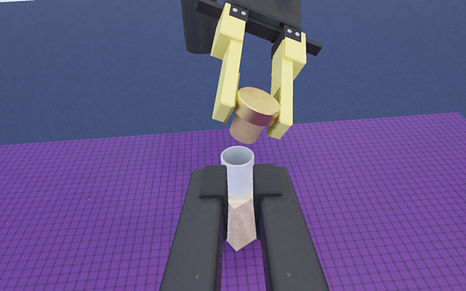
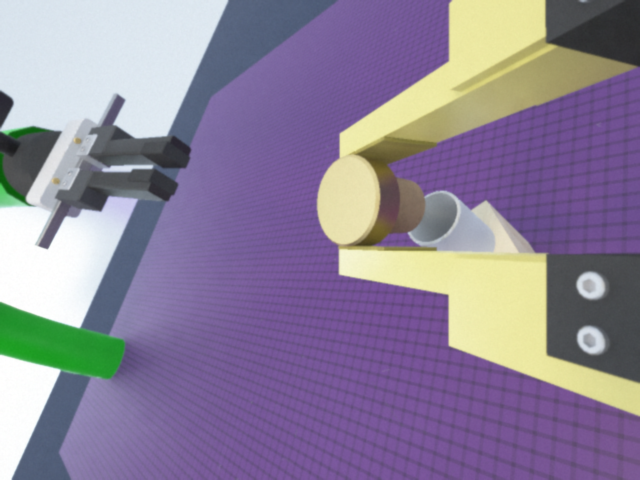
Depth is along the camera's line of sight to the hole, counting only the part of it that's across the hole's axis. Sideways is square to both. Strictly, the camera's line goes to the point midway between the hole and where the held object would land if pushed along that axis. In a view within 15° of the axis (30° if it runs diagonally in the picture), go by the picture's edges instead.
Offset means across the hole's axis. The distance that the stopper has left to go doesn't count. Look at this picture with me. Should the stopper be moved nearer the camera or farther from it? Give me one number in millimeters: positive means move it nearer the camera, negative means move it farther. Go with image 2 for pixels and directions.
-3 mm
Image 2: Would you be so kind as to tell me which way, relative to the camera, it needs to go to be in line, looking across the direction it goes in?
Away from the camera
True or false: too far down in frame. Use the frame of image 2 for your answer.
True
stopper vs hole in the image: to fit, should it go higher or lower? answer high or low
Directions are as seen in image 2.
high
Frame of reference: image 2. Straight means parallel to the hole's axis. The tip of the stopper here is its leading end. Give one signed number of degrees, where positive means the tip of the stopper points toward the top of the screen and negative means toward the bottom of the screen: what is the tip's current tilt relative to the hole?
20
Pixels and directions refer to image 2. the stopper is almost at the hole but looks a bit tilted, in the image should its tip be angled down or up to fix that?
its tip should be angled down.
